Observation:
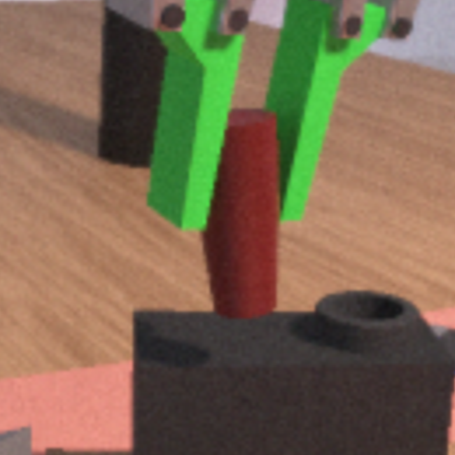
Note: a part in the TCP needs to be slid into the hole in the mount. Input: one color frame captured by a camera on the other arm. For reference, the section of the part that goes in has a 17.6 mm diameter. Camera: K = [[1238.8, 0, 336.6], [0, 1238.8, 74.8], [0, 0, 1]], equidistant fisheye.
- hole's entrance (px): (367, 307)
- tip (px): (245, 307)
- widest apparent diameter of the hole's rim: 73 px
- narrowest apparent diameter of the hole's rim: 25 px
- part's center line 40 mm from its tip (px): (232, 128)
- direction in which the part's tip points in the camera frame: [0.05, 0.98, 0.17]
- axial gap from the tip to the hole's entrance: 7.7 mm
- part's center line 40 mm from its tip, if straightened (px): (253, 128)
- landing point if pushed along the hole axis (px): (243, 340)
